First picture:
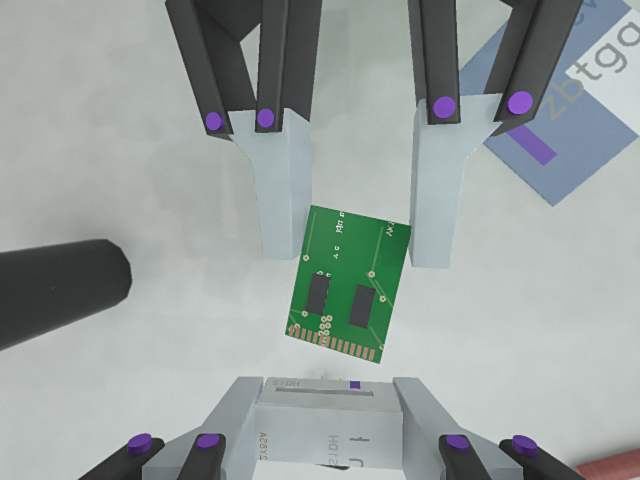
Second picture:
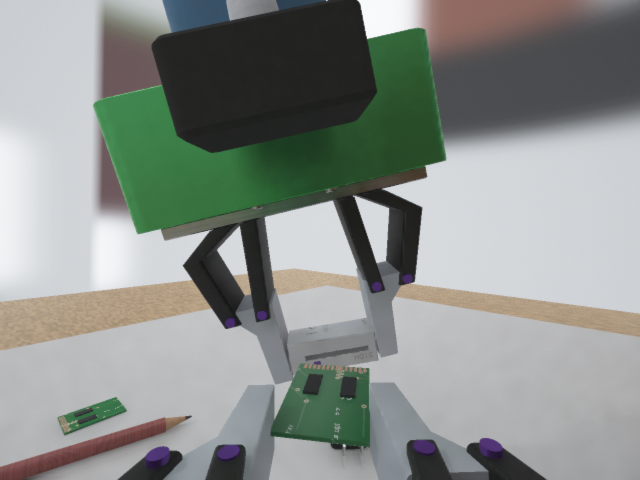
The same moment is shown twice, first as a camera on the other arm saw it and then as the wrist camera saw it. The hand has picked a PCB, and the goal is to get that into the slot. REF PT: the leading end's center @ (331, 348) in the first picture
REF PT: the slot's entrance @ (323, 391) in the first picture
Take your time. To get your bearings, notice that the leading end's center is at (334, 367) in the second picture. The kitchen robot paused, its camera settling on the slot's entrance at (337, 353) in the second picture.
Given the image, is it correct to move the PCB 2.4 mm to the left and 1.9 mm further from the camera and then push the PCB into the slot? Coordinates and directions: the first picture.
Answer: No. Swing the PCB's tail end 11.4° to the left and 4.0° further from the camera, pivoting on its leading end. Twist it 8.1° anticlockwise, as seen from its tail end. Then make that move, and slide it straight in.
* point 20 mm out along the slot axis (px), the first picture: (323, 330)
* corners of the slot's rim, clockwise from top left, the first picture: (275, 386), (372, 391), (373, 395), (273, 390)
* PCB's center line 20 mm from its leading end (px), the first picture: (344, 287)
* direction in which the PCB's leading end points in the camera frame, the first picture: [-0.20, 0.97, 0.11]
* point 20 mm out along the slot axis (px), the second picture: (341, 376)
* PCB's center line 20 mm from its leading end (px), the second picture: (328, 394)
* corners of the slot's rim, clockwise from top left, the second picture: (304, 356), (368, 345), (368, 350), (305, 361)
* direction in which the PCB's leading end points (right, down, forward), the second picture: [0.15, -0.07, 0.99]
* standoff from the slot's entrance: 14.9 mm
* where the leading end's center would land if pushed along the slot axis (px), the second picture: (331, 350)
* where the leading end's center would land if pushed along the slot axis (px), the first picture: (330, 394)
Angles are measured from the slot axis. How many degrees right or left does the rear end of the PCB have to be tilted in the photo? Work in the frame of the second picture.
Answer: 11.5° right.
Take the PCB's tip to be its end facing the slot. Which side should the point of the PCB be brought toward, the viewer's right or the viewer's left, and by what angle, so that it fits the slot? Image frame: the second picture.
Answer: The viewer's left, 11.5°
